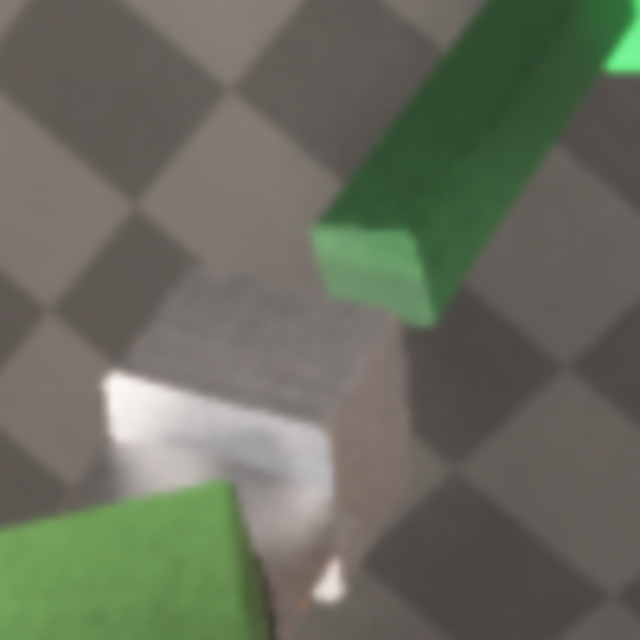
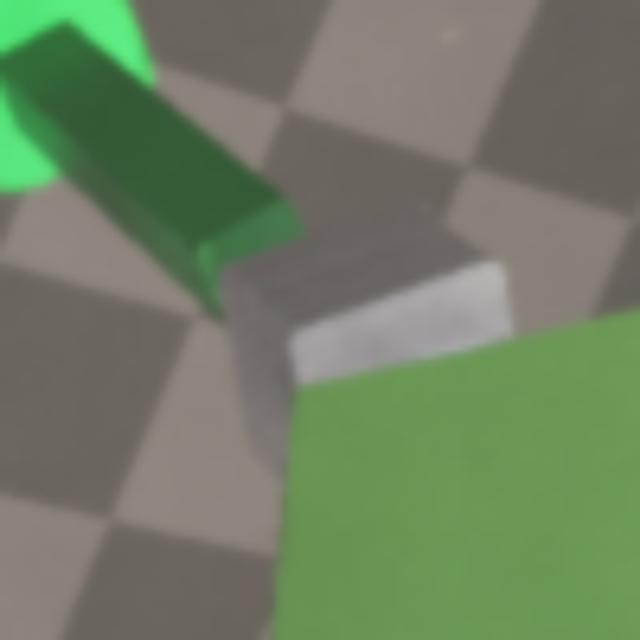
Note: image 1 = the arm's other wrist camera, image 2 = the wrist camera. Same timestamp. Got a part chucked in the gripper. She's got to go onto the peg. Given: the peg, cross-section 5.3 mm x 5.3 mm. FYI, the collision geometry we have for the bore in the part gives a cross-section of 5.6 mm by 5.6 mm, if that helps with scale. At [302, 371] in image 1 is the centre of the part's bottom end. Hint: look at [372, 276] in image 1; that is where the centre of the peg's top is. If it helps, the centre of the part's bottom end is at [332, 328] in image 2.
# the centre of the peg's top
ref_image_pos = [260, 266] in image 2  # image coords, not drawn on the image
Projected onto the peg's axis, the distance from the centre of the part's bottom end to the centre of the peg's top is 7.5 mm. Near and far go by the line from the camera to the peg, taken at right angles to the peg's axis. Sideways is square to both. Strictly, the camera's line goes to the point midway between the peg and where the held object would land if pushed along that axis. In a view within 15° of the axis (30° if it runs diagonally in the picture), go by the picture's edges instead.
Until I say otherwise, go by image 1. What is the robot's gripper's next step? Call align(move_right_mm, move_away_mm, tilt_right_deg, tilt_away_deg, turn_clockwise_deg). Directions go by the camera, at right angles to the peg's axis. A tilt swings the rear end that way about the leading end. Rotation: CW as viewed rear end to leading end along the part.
align(0.0, 0.1, -2, -1, -11)
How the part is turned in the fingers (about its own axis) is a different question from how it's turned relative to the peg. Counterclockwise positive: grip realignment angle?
+11°
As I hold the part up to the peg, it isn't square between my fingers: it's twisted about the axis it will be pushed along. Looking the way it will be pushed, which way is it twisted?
Clockwise
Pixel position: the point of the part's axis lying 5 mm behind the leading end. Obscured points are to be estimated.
[255, 443]
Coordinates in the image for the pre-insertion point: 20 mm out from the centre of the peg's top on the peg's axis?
[172, 550]
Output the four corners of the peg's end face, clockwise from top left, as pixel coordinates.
[308, 225], [411, 232], [435, 326], [334, 318]
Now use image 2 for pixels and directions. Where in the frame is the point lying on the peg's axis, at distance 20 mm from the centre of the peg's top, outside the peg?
[468, 442]
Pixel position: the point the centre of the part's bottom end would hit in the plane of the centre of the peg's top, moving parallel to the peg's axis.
[260, 267]
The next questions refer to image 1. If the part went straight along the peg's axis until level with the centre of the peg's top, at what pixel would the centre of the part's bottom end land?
[372, 275]
